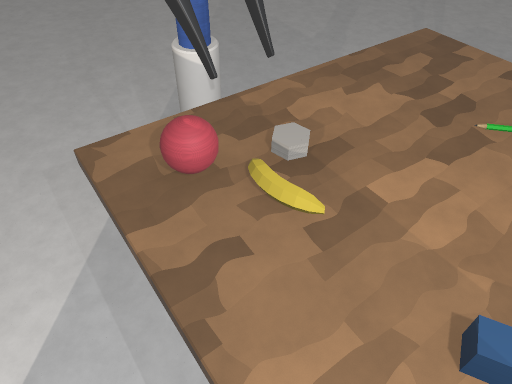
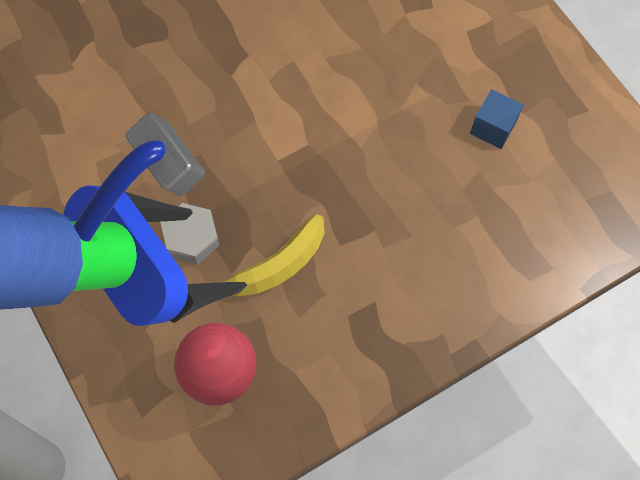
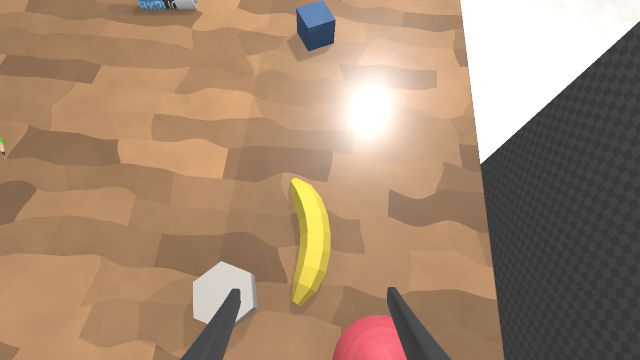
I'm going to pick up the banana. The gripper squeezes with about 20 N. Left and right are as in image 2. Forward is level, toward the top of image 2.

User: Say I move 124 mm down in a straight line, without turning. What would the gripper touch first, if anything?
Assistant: The ball
